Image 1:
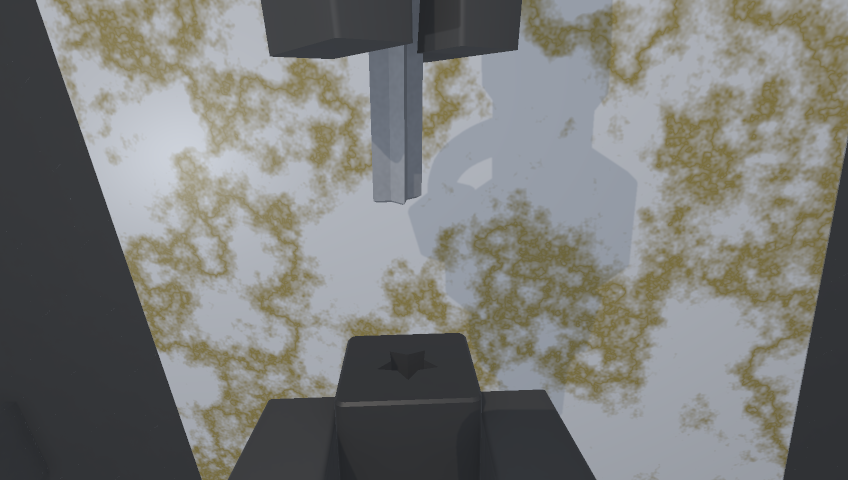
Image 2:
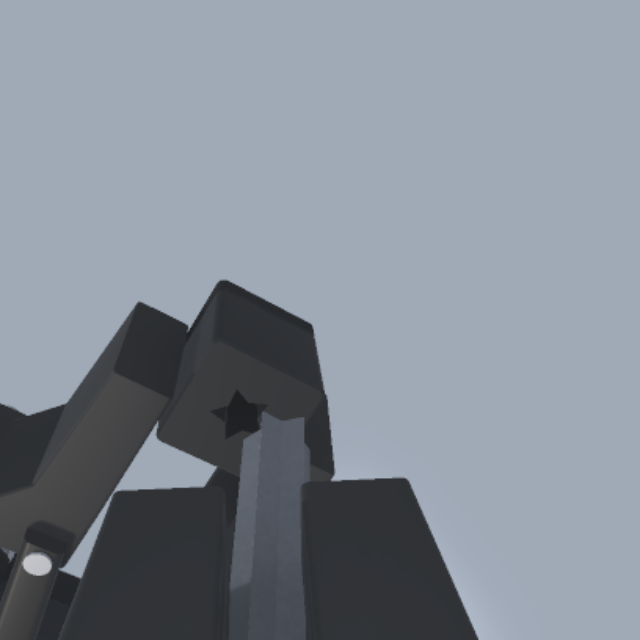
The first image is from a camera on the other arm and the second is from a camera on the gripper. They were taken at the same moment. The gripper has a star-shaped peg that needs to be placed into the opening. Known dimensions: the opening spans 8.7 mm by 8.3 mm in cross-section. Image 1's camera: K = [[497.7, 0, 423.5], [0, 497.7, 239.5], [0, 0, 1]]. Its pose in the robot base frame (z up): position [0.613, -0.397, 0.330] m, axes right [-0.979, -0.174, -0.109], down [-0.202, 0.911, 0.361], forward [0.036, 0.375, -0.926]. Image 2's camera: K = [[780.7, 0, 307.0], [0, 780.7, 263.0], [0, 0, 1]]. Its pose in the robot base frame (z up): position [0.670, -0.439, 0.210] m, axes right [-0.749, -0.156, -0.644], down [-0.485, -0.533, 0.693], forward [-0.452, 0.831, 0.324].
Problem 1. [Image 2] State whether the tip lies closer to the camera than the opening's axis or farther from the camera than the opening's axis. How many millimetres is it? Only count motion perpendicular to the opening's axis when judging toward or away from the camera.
Closer, 11.0 mm
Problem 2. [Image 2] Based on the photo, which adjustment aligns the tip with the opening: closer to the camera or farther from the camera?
Farther
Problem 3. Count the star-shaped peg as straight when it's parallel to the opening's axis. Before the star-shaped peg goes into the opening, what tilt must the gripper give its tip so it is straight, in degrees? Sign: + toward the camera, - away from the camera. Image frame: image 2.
-7.8°
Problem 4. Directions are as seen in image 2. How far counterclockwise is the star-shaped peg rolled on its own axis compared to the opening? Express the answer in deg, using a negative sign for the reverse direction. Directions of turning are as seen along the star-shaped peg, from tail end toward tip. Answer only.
20.6
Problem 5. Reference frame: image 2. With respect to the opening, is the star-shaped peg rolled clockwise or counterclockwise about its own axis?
Counterclockwise
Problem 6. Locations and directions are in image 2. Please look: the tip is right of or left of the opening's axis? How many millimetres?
Right, 4.9 mm
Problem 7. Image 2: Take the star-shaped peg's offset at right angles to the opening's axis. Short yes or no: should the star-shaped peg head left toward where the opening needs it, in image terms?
Yes
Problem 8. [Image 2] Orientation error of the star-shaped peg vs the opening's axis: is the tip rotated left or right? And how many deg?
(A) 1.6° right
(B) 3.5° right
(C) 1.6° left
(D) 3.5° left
B
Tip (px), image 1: [395, 198]
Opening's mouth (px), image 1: [407, 363]
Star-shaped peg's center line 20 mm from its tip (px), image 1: [393, 62]
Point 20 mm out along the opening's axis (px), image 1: [404, 228]
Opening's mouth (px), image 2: [240, 416]
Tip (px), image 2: [278, 433]
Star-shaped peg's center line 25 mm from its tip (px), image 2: [271, 620]
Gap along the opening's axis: 22.0 mm
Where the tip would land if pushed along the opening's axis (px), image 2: [272, 349]
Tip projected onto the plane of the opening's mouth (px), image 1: [398, 327]
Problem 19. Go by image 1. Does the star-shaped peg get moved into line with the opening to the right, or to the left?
right
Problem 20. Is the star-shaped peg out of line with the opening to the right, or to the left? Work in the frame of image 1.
left
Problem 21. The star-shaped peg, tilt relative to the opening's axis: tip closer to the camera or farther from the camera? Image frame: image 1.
Farther
